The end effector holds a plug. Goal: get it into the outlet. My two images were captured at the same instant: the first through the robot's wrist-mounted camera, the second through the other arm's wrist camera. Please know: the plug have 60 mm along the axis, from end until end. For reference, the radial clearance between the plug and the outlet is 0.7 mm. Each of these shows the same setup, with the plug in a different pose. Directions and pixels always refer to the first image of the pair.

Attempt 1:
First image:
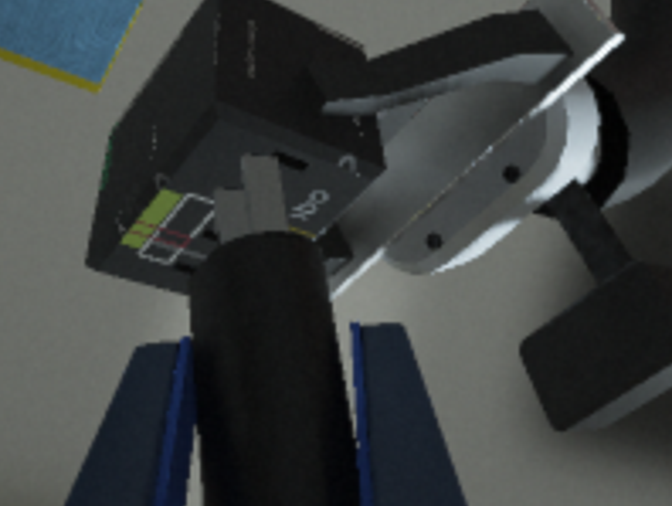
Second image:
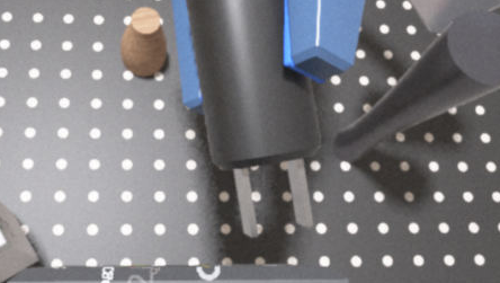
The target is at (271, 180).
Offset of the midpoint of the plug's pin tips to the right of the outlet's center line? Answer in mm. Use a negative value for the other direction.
-5

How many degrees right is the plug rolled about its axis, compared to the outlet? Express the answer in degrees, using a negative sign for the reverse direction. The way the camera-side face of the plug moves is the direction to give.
-7

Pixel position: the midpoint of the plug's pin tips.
(244, 173)

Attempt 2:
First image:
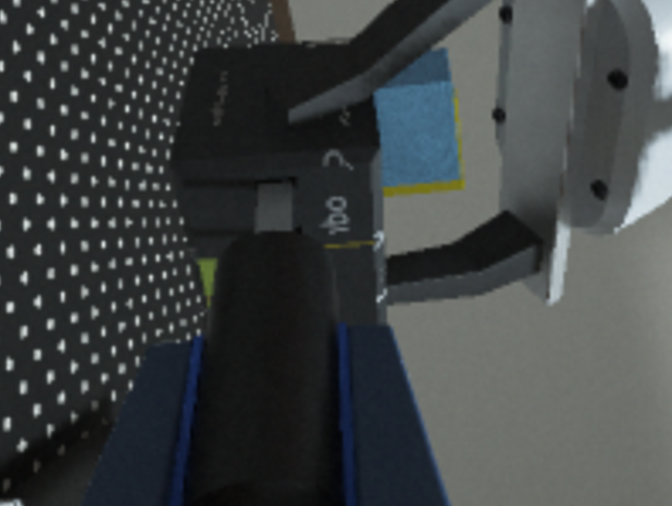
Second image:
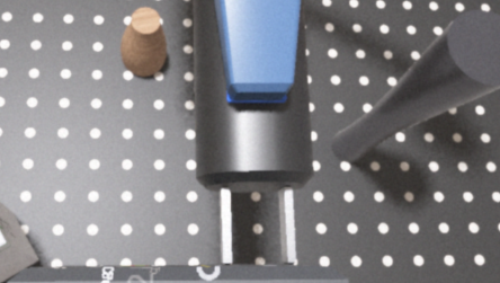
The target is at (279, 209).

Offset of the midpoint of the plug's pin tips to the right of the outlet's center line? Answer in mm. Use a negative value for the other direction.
0

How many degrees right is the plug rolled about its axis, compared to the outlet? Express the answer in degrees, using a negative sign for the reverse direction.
0

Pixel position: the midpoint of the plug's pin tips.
(279, 209)

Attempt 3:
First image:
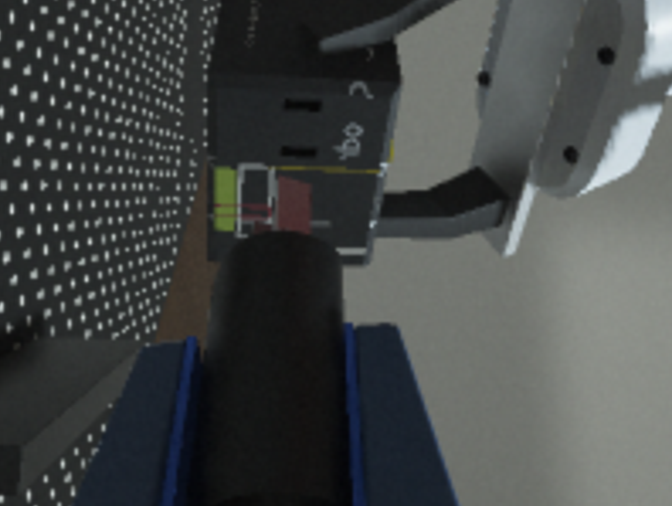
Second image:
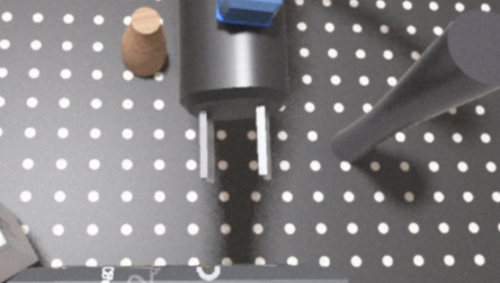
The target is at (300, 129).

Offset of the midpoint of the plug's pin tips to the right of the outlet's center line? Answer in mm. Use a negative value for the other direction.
-4

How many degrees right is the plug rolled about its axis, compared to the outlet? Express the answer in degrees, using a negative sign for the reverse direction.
18

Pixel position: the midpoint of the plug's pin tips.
(280, 203)

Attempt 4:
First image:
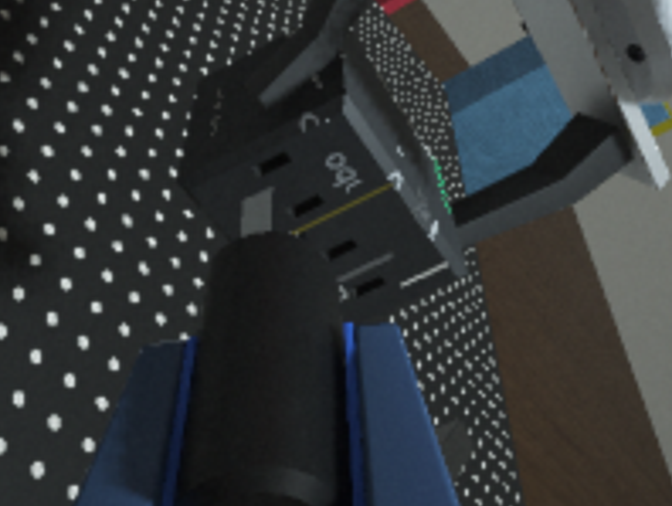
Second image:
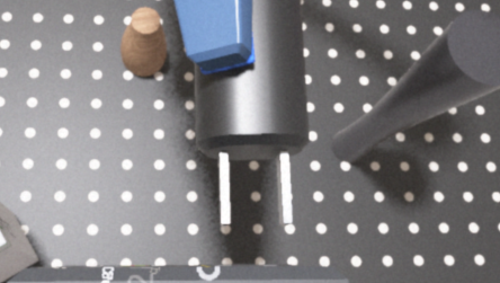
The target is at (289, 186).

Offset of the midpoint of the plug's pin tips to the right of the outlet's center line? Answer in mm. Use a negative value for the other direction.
-2

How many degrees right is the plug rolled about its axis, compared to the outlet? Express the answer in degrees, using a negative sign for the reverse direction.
2

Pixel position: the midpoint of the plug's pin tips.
(277, 217)

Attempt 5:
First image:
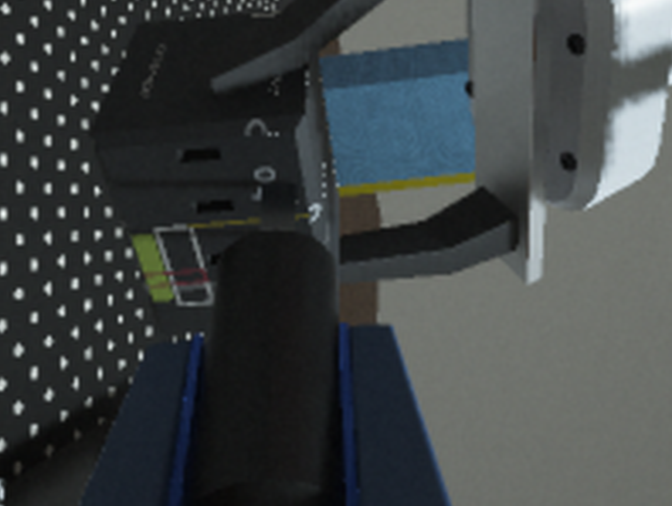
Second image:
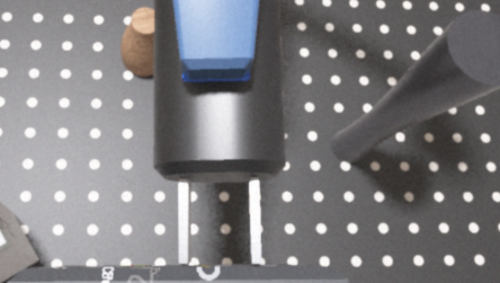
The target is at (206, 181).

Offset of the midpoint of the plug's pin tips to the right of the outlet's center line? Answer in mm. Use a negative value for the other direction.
14

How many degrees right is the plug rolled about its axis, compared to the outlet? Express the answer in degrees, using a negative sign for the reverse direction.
8

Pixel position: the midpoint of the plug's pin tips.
(279, 209)
